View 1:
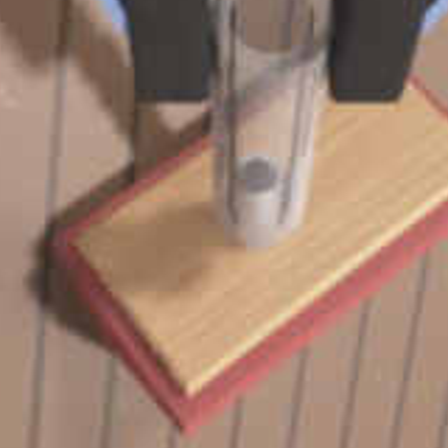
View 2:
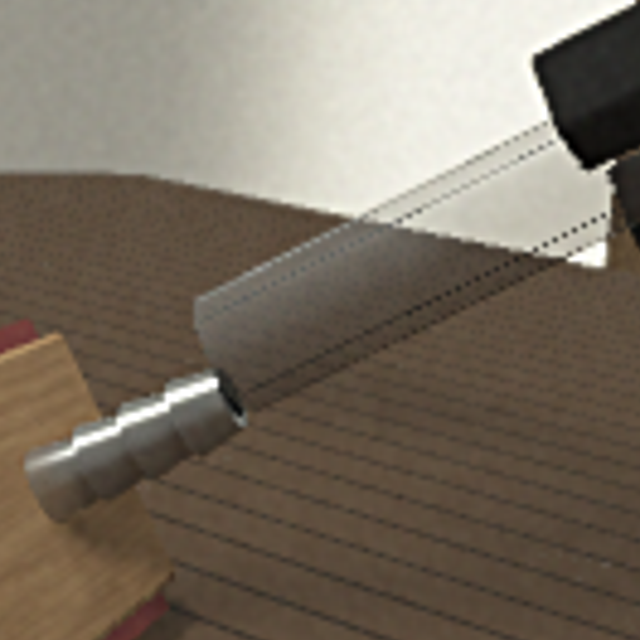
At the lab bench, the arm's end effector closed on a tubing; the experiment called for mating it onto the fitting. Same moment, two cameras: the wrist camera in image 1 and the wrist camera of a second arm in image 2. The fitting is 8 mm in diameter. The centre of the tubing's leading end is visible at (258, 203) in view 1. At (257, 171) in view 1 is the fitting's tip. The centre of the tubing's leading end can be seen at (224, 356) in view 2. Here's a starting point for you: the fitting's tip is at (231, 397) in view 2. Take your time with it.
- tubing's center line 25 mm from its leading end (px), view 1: (264, 125)
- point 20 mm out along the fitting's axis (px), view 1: (262, 106)
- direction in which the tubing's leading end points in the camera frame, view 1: [0.00, 0.49, 0.87]
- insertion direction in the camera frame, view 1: [0.00, 0.50, 0.86]
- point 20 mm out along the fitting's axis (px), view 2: (416, 308)
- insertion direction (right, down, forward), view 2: [-0.87, 0.44, 0.23]
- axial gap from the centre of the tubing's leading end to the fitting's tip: 0.02 cm
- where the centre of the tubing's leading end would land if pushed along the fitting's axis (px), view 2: (222, 357)
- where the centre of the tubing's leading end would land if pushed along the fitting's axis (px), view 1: (258, 204)
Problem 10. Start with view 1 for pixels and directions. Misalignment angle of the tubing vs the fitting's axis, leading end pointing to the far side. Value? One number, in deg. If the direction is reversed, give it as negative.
1
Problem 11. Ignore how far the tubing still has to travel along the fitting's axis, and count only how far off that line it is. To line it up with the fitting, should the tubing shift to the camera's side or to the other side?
the other side
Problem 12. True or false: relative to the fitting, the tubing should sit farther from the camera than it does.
True
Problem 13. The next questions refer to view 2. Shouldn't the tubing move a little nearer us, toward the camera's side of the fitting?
Yes
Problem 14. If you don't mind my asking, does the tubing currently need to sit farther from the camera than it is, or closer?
closer
